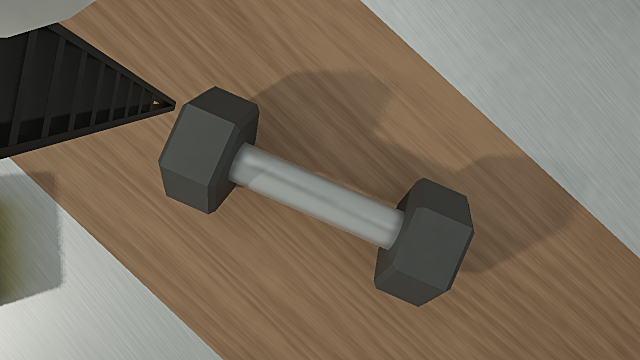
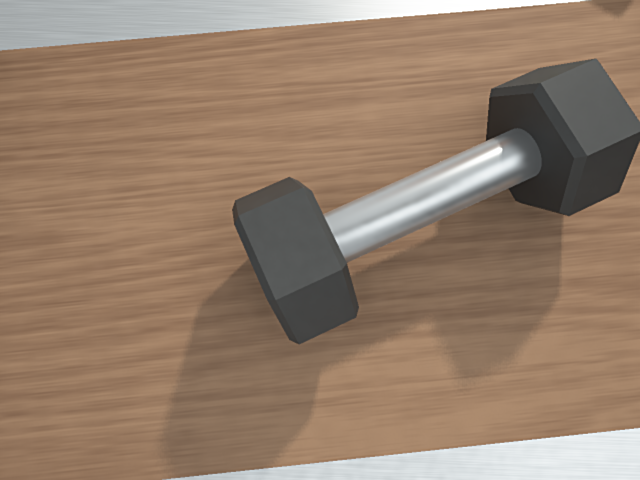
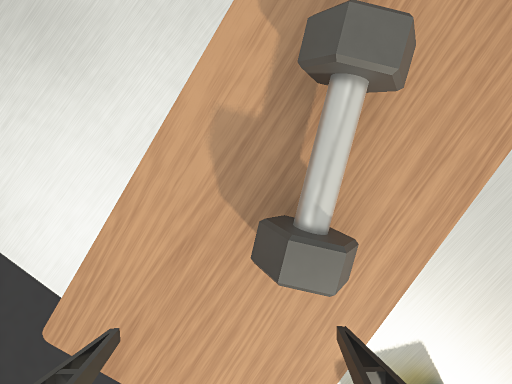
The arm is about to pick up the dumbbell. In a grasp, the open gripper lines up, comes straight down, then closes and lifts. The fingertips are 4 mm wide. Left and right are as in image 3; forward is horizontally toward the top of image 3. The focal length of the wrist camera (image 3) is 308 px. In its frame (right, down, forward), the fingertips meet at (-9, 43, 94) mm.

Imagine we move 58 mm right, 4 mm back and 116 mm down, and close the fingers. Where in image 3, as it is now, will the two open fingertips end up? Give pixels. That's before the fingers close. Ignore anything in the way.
(281, 239) and (378, 238)

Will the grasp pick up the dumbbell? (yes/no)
no

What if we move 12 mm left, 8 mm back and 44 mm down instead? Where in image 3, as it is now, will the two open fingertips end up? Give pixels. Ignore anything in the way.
(138, 292) and (284, 291)
